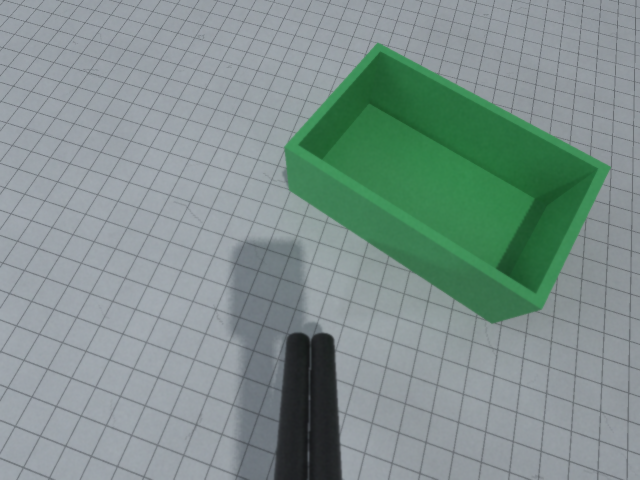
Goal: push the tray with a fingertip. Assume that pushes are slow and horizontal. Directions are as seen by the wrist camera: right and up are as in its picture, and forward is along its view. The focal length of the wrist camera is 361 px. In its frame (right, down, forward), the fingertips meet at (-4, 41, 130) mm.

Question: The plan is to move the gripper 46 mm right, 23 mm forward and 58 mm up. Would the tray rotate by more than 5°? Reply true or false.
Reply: false

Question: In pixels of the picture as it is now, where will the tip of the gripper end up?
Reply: (419, 201)

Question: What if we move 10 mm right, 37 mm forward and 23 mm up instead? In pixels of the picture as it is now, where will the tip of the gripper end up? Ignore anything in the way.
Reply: (333, 278)

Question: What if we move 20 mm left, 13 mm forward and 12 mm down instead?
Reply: (260, 374)

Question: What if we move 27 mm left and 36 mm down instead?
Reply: (235, 454)

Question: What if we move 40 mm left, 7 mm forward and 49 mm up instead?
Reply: (205, 219)

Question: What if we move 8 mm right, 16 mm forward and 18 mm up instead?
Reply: (331, 297)
